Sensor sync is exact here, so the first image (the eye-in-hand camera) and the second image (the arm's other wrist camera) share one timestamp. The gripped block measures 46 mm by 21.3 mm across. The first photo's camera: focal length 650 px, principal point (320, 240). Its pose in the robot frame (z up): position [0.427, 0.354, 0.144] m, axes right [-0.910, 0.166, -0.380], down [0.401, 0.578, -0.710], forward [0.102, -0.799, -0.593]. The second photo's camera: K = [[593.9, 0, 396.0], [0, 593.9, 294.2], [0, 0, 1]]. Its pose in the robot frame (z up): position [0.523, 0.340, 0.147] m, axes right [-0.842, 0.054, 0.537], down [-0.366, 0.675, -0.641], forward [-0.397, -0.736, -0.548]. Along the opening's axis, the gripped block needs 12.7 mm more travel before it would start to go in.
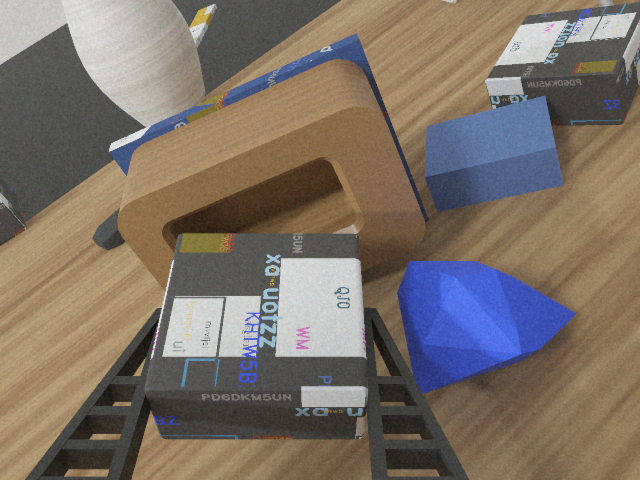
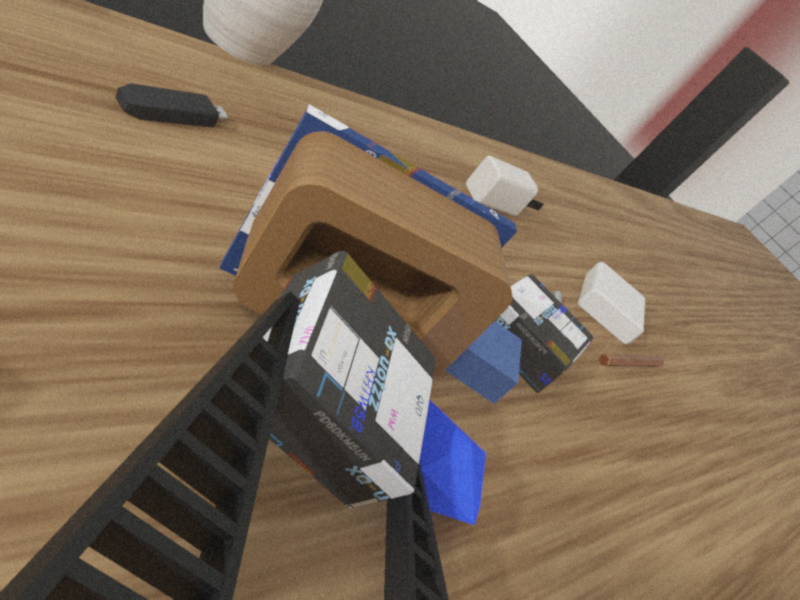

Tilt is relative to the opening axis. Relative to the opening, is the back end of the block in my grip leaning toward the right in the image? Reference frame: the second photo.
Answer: No

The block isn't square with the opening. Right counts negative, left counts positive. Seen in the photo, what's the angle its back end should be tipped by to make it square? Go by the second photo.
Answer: -10°

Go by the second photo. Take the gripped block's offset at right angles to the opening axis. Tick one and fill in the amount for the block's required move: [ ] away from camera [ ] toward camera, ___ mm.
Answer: Toward camera, 1.6 mm

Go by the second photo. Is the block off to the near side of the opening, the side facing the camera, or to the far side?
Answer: far

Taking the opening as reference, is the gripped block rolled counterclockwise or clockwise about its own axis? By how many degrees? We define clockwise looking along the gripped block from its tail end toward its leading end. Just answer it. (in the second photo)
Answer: Clockwise, 22 degrees

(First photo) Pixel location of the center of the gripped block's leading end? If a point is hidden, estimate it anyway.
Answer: (270, 260)

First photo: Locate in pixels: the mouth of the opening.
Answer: (264, 227)

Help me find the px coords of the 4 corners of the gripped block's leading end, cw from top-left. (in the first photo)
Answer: (179, 233), (356, 233), (353, 286), (191, 286)

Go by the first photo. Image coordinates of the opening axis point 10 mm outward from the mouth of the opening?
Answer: (266, 249)

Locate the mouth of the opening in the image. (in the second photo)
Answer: (369, 287)

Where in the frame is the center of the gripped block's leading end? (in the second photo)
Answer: (364, 319)

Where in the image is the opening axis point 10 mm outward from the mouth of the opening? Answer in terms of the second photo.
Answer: (368, 309)

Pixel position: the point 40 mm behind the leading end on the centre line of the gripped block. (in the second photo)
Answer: (330, 429)

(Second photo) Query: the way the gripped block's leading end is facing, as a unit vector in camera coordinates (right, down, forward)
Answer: [0.17, -0.63, 0.76]

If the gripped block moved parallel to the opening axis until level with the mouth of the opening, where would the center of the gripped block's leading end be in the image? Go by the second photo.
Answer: (366, 291)

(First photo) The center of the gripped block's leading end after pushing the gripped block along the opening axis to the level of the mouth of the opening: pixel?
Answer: (267, 232)

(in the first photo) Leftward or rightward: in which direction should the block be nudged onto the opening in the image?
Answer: Leftward

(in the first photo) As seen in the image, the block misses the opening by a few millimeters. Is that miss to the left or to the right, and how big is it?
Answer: To the right, 0.7 mm
